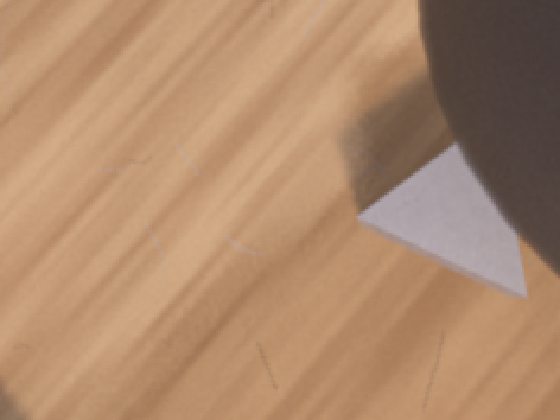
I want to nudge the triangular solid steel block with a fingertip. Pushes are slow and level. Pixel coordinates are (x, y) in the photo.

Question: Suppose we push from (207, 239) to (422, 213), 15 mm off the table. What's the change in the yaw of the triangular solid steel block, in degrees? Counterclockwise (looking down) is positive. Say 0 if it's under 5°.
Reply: 0
